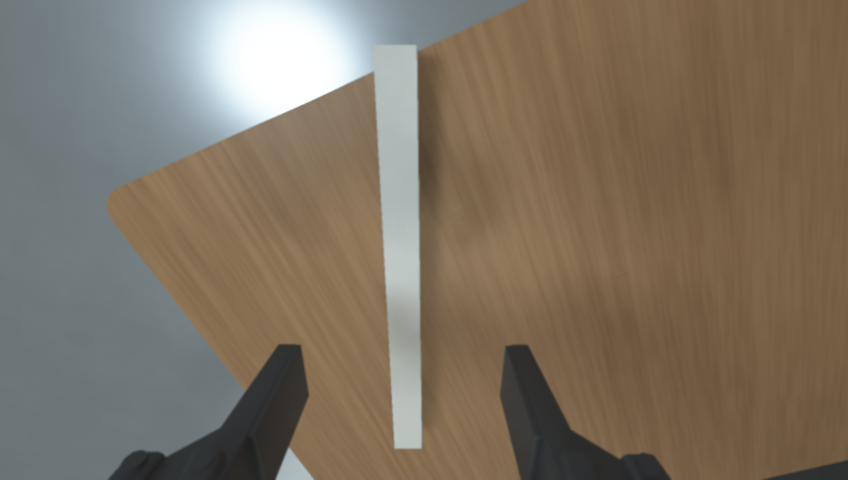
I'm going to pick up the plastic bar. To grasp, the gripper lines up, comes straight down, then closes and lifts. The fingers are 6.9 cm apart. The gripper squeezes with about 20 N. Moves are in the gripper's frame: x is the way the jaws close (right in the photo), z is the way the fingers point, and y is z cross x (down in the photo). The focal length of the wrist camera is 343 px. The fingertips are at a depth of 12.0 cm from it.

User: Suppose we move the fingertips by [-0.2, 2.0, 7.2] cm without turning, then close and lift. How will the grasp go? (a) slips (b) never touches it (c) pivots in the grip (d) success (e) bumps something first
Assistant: d
